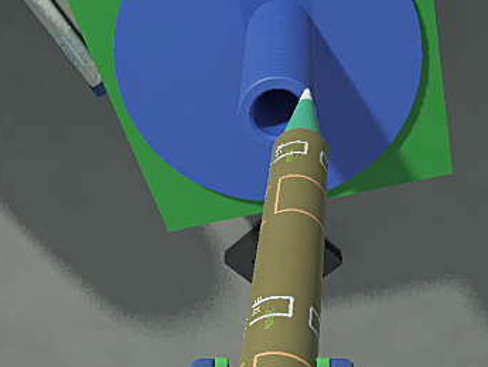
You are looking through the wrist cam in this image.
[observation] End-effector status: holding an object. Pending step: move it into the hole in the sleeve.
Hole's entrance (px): [278, 114]
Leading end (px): [307, 91]
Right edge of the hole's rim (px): [304, 114]
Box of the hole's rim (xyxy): [252, 90, 304, 138]
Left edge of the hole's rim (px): [252, 115]
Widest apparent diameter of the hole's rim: 52 px
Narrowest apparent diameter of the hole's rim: 47 px
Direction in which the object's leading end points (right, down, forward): [0.08, -0.70, 0.71]
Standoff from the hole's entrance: 1.2 mm
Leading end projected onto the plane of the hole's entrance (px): [307, 89]
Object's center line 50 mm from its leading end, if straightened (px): [309, 190]

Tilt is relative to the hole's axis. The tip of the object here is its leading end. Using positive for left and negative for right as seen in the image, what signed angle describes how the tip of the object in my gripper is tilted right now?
-3°

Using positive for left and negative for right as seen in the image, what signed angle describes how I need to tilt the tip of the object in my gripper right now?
3°

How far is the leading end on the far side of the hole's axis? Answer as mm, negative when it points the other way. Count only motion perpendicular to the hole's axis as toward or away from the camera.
-7.9

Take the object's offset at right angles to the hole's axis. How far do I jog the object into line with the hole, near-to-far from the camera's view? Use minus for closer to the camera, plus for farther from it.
+7.9 mm

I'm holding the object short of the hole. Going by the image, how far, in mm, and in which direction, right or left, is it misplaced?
8.4 mm, right
